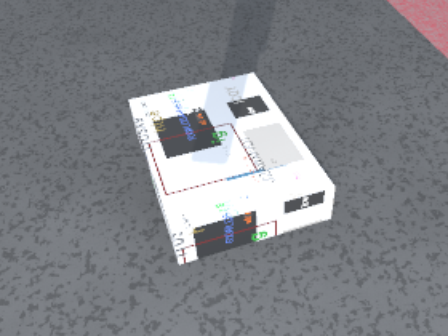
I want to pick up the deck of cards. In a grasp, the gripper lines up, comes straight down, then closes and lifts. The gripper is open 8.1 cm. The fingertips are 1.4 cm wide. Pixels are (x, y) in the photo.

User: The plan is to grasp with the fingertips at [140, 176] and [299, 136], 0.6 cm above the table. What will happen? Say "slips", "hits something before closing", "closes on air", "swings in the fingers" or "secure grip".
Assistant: secure grip
